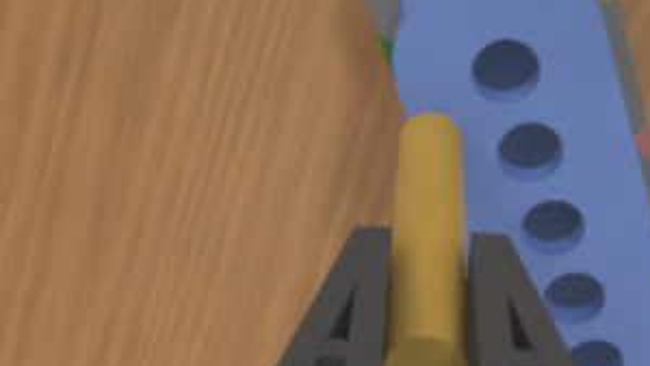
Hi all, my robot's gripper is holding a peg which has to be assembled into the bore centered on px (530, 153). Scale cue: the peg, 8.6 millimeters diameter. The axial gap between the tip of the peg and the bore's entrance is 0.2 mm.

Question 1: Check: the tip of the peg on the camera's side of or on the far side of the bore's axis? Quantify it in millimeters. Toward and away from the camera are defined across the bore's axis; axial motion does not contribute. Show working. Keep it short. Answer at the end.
Leading end at (430, 141), bore at (530, 153)
Gap along the axis ≈ 0.2 mm
Pushed straight in, it lands at (430, 141)
Its miss has a component of 18.7 px towards the camera
Scale that way ≈ 6.75 px/mm
Offset = 18.7 / 6.75 = 2.8 mm
Answer: Camera's side, 2.8 mm

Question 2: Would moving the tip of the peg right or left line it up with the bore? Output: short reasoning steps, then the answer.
Leading end at (430, 141), bore at (530, 153)
Gap along the axis ≈ 0.2 mm
Pushed straight in, it lands at (430, 141)
Its miss has a component of 98.5 px left
Scale that way ≈ 7.41 px/mm
Offset = 98.5 / 7.41 = 13.3 mm
Answer: Right

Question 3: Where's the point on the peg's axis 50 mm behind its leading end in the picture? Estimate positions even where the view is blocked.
(426, 346)

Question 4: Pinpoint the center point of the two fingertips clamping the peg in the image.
(427, 285)

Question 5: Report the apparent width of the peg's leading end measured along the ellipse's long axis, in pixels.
63 px

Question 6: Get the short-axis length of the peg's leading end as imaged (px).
58 px

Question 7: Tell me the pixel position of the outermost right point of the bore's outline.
(563, 150)

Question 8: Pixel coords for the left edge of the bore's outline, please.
(496, 155)

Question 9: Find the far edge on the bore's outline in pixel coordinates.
(531, 182)

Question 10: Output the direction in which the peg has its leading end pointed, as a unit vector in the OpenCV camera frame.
[0.05, -0.55, 0.83]

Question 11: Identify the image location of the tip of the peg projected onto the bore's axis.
(530, 153)
